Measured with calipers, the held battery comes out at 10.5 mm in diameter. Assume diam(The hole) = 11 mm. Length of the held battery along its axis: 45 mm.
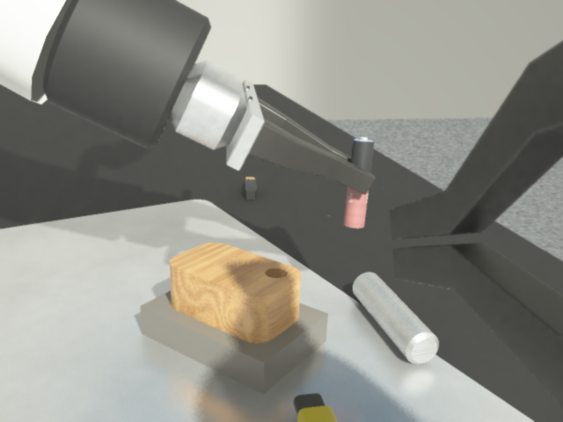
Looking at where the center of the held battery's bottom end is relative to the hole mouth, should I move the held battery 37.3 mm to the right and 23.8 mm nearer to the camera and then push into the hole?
No. That move goes the wrong way. Tilt the held battery's rear end 2° to the left and 8° nearer to the camera, pivoting on its tip. Move the held battery 37.3 mm to the left and 23.8 mm nearer to the camera. Then slide it straight in.

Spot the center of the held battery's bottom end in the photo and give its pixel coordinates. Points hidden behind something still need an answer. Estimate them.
(353, 226)

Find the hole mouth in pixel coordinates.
(276, 272)

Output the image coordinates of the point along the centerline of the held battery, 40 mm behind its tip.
(362, 148)

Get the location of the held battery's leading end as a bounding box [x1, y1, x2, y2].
[344, 223, 363, 228]

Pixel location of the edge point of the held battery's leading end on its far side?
(353, 223)

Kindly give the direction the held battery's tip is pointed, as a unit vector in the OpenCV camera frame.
[-0.08, 0.97, 0.21]

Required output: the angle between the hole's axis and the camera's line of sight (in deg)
64°

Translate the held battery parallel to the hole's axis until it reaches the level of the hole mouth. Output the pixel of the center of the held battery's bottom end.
(351, 257)

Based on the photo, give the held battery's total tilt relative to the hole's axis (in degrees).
9°
